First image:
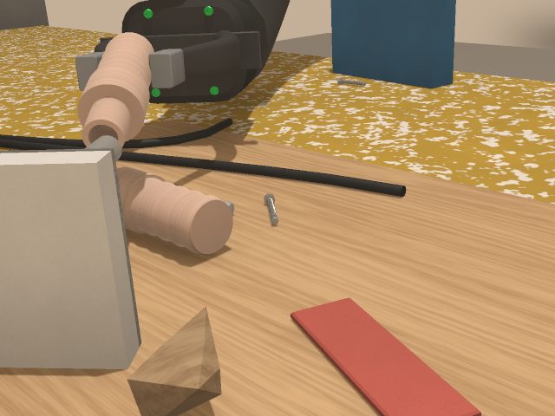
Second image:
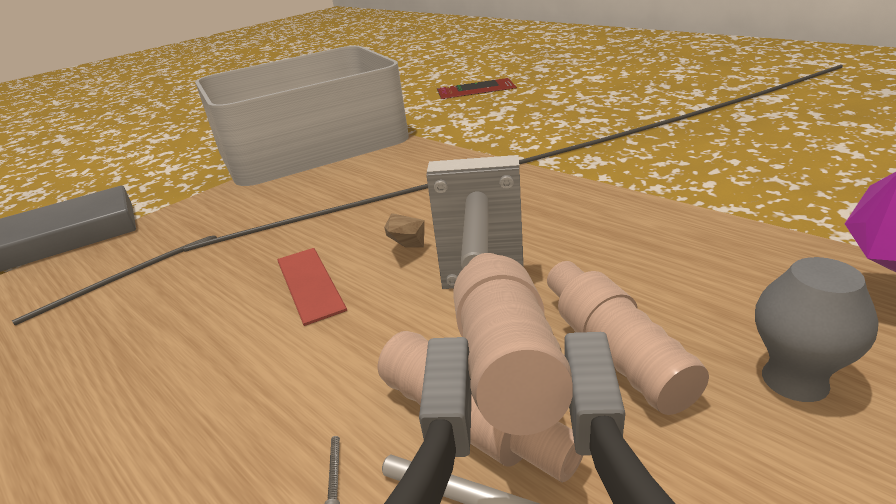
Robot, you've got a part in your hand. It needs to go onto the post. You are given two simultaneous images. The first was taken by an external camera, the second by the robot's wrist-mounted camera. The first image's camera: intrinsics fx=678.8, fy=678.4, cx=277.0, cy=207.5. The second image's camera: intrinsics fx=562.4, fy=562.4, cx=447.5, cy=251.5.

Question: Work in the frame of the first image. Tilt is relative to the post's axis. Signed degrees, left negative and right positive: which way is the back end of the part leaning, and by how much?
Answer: -8.1°
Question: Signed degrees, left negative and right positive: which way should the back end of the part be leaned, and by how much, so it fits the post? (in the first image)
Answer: +8.1°
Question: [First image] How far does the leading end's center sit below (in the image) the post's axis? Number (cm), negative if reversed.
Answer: -0.14
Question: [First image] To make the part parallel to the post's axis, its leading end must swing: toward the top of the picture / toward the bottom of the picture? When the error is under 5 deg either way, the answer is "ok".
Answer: Up
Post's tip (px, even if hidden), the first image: (108, 148)
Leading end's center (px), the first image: (103, 137)
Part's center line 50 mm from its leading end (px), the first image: (123, 77)
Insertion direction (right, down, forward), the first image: [-0.10, 0.36, -0.93]
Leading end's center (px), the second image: (487, 273)
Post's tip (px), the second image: (474, 264)
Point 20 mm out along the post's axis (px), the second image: (472, 299)
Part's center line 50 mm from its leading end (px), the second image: (508, 340)
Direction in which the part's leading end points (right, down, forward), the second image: [-0.04, -0.30, 0.95]
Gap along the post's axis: 0.84 cm
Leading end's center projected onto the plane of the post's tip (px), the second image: (487, 259)
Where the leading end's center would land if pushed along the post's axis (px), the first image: (94, 144)
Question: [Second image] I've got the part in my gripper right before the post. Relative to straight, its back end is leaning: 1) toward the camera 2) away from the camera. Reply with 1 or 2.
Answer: 1
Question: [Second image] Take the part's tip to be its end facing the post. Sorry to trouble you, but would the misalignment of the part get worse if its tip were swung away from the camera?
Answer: Yes
